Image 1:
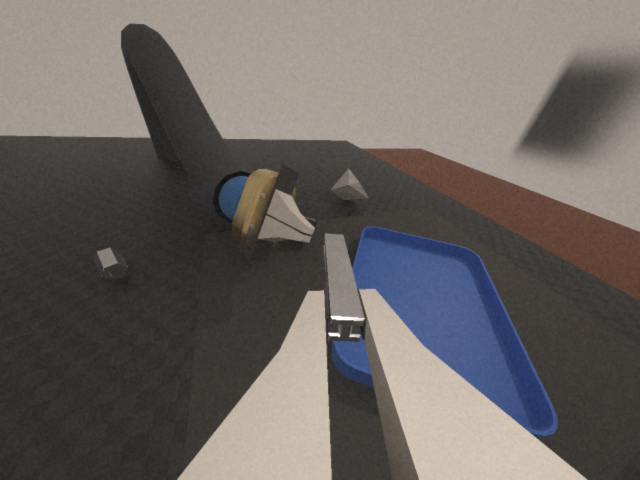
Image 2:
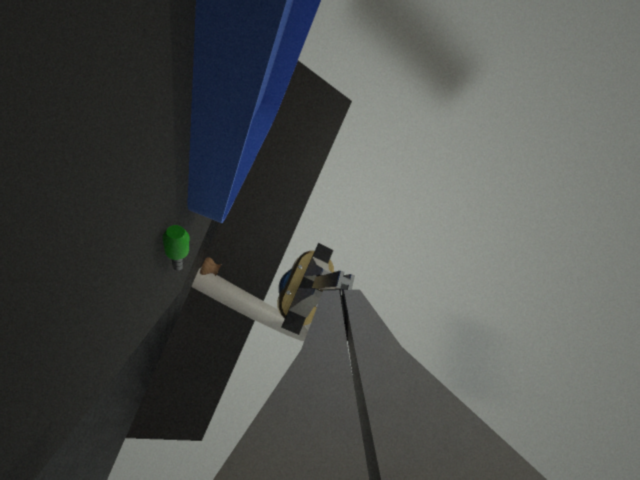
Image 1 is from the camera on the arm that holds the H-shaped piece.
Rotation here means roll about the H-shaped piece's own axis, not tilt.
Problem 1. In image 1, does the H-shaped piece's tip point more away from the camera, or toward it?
Away
